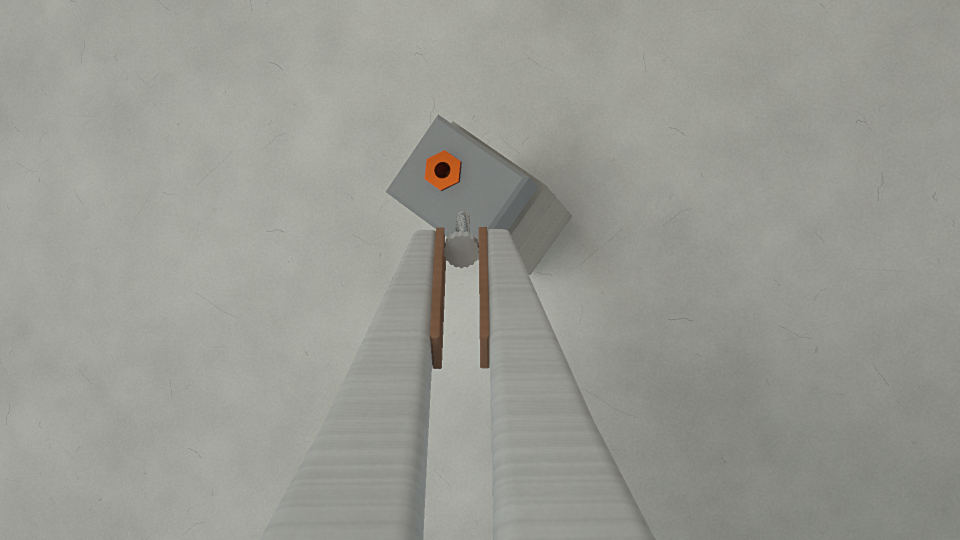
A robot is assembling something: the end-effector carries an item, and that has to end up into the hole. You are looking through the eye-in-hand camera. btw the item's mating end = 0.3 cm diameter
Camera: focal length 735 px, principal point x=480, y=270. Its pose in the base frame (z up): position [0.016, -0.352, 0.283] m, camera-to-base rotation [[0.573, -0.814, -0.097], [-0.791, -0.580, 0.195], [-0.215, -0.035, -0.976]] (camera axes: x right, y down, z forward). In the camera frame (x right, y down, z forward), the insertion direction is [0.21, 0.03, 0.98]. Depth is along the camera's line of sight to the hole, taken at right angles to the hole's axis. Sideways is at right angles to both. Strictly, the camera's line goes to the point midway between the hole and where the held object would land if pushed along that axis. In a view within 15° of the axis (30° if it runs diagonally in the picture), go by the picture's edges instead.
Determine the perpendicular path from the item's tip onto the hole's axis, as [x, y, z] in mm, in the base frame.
[5.4, 19.1, 0.0]
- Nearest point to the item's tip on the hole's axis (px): x=410, y=149

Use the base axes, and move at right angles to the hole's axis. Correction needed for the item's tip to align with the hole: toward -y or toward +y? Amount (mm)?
19 mm +y

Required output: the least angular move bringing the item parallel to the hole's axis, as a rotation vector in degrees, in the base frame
[-26, 16, 0]
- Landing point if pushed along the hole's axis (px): x=488, y=228

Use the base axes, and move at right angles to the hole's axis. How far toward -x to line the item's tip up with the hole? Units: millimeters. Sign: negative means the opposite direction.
-5
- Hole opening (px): x=442, y=170

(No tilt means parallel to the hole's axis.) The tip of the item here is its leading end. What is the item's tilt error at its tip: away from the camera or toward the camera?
The tip is off by 25° away from the camera.
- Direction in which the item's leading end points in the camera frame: [0.00, -0.43, 0.90]
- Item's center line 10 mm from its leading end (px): x=462, y=235

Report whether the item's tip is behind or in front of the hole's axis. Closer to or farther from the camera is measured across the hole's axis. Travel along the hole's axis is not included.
In front

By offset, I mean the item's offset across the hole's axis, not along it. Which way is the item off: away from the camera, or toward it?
toward
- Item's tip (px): x=463, y=217

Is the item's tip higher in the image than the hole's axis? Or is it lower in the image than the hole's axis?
Lower

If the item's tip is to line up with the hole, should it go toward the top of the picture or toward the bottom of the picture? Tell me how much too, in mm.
7 mm up
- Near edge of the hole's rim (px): x=449, y=174

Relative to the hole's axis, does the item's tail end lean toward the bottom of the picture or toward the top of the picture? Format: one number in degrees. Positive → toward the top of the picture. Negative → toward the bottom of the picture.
-18

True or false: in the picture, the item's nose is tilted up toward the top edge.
True
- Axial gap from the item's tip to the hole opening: 28 mm
